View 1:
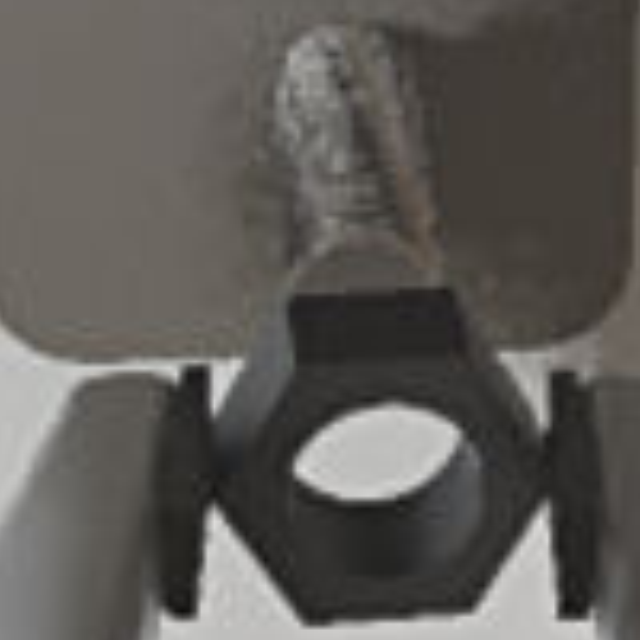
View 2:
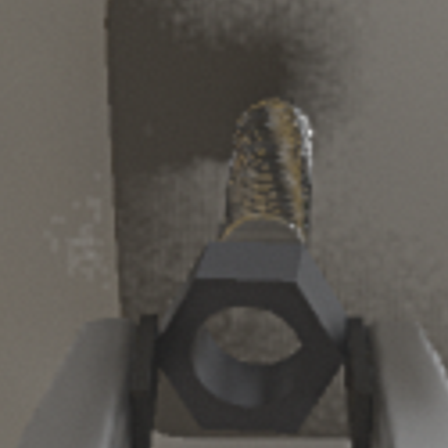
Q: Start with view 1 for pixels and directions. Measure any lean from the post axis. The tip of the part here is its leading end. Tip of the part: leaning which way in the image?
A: Left
